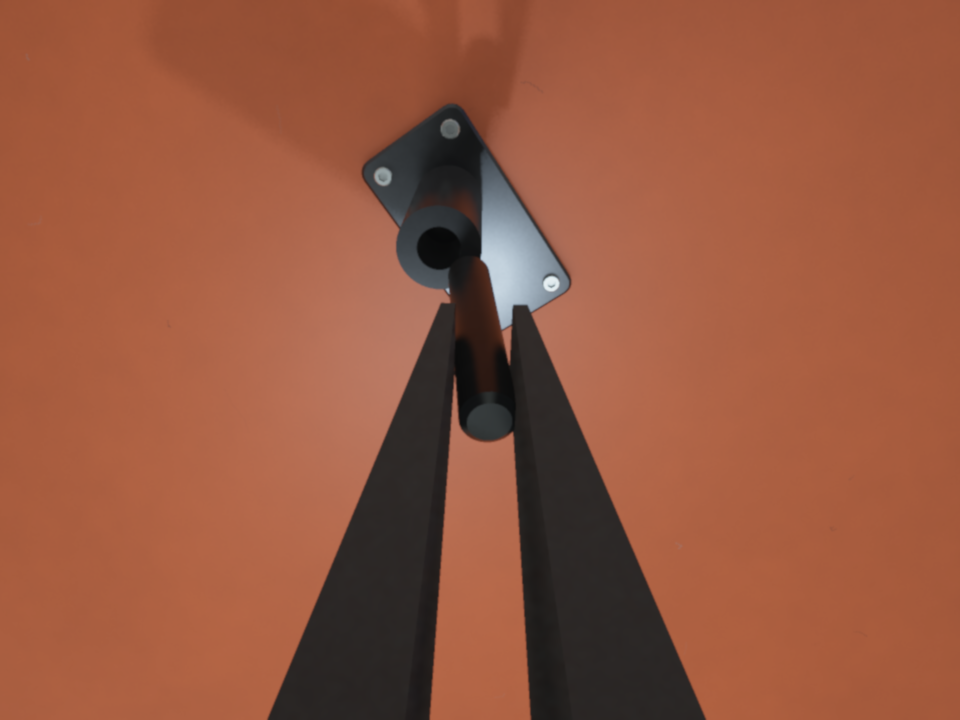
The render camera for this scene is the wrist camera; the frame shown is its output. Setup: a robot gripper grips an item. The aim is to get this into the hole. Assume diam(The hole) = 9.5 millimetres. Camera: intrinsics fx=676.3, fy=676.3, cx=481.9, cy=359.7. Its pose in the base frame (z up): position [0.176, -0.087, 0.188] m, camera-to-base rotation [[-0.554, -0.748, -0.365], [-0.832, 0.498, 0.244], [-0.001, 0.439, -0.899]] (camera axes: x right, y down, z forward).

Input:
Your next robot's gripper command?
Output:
Tilt the item's tail end 4.6° left and 3.1° towards the camera, pivoting on its tip. Move the item 6.9 mm left and 3.3 mm towards the camera. Then push it straight in.
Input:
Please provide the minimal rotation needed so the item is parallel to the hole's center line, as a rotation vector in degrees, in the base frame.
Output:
[-1, 5, 0]
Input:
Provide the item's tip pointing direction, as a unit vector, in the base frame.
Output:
[0.09, 0.02, -1.00]
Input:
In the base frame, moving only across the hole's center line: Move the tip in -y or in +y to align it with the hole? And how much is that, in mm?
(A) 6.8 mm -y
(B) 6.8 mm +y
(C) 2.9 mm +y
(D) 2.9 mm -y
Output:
C
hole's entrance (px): (438, 248)
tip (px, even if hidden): (468, 273)
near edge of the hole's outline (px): (441, 226)
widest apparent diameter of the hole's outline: 45 px
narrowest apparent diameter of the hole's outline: 43 px
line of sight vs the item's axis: 22.6°
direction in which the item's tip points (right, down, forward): [-0.07, -0.49, 0.87]
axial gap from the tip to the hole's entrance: 3.7 mm
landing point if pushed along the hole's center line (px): (468, 267)
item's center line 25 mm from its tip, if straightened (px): (465, 319)
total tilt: 5.5°
